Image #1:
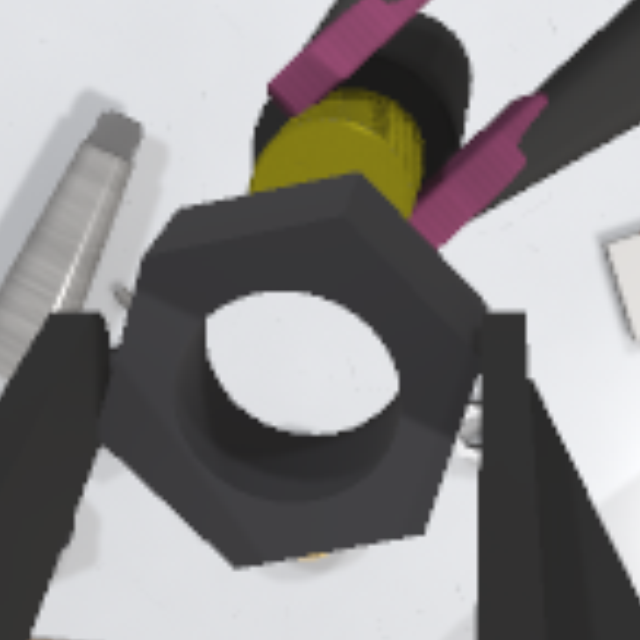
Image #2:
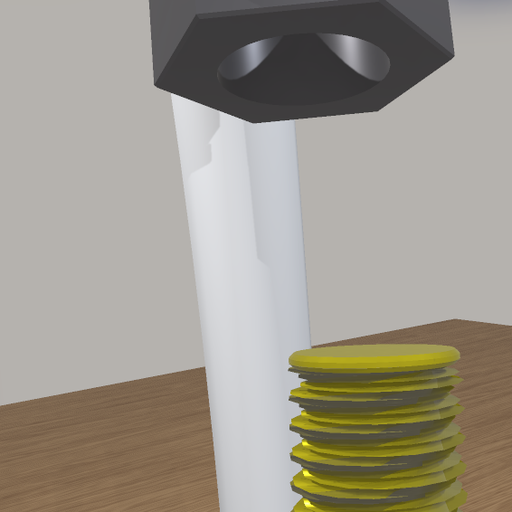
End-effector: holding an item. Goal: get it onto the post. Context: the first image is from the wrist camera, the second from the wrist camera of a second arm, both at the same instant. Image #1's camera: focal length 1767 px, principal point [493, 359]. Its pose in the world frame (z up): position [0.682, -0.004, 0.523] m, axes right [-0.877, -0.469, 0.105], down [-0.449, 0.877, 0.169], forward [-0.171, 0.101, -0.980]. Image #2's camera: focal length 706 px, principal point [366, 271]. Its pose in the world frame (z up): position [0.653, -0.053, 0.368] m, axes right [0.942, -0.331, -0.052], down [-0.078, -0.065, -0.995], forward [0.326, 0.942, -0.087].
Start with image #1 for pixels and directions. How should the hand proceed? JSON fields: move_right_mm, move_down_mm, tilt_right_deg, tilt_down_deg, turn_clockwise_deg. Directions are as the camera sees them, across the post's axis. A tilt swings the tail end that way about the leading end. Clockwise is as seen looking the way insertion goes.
{"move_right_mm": -0.7, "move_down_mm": -7.4, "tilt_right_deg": 1, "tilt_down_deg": -6, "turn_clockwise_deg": 0}
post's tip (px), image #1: [328, 199]
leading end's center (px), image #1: [309, 338]
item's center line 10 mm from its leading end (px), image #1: [293, 382]
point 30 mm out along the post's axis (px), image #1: [294, 256]
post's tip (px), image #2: [374, 349]
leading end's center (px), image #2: [304, 73]
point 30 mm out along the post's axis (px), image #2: [364, 21]
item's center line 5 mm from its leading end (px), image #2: [300, 25]
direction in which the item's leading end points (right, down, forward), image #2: [0.10, 0.99, -0.13]
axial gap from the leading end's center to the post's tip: 27 mm
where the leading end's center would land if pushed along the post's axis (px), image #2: [312, 348]
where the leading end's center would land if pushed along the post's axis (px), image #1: [337, 276]
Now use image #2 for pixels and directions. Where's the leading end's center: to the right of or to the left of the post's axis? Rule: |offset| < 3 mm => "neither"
left
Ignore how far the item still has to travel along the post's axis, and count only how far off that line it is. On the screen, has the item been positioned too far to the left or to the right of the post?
It has been positioned too far to the left.
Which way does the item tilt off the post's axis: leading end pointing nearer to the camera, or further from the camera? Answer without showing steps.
nearer
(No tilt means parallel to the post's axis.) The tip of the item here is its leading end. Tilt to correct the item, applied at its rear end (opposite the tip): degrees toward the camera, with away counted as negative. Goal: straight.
5°
